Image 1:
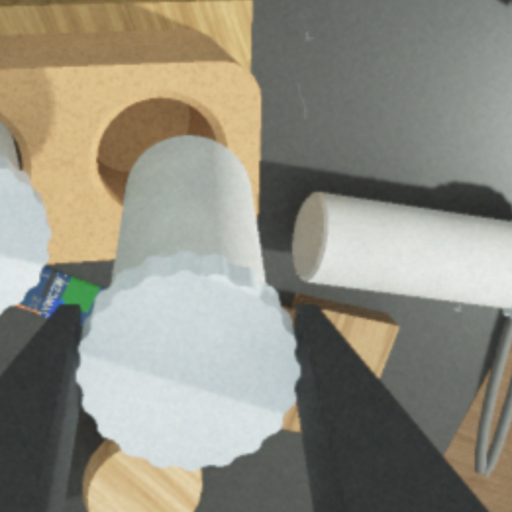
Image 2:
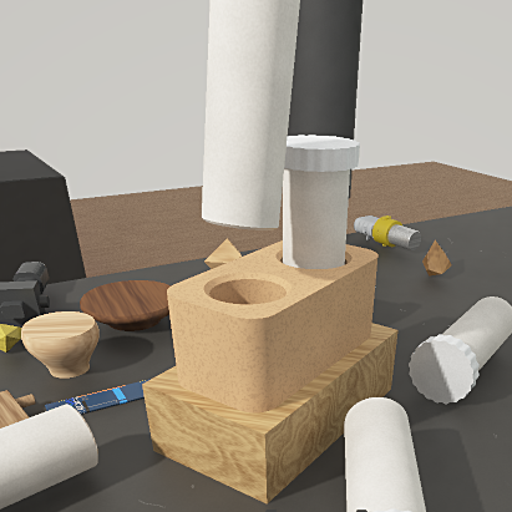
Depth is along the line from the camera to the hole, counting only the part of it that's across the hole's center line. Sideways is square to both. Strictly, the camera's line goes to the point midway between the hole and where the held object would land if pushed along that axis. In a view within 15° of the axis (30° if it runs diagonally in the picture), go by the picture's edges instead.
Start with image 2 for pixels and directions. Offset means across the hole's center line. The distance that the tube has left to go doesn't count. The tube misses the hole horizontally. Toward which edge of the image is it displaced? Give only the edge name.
left

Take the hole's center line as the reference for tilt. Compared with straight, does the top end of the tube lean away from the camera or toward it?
away

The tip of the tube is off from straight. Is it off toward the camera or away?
toward

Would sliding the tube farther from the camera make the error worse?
No

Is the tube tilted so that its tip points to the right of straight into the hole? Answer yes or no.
no

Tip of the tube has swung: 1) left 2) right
1

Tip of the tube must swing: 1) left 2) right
2
